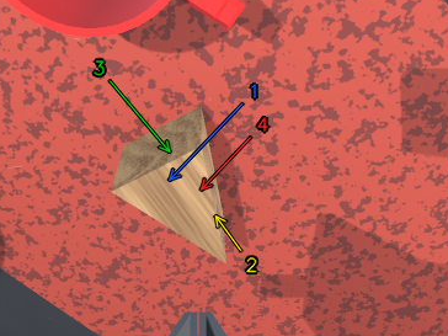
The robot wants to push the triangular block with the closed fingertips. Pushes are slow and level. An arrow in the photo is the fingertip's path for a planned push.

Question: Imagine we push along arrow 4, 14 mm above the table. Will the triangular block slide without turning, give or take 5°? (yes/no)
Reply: no
